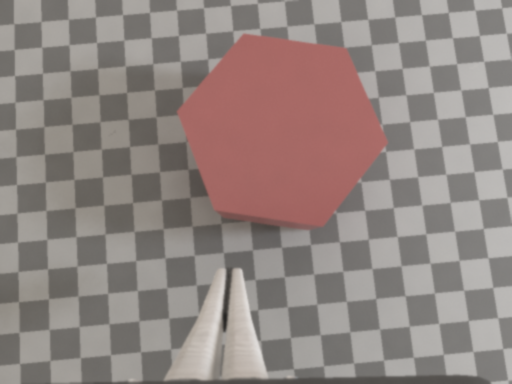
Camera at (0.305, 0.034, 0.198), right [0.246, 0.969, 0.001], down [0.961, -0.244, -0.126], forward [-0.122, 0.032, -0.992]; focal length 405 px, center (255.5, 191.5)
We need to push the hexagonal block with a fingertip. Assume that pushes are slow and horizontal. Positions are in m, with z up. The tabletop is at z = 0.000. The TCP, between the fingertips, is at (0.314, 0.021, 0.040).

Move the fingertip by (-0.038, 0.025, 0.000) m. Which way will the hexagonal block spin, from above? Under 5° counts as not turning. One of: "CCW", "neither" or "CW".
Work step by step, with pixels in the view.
The push goes from (229, 276) to (268, 164).
In the view, it goes mostly up.
The center of mass is at (278, 141). Projected to the push's height, it's at (281, 130).
The push's line passes through the center of mass.
Pushing up, through the center of mass, slides it with almost no turn.
Answer: neither

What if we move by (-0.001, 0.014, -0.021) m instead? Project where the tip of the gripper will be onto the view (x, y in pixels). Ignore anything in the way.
(262, 261)

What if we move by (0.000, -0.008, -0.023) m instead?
(214, 276)

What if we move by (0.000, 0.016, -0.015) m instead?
(268, 263)

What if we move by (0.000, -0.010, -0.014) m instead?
(208, 279)

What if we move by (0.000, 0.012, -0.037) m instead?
(258, 263)
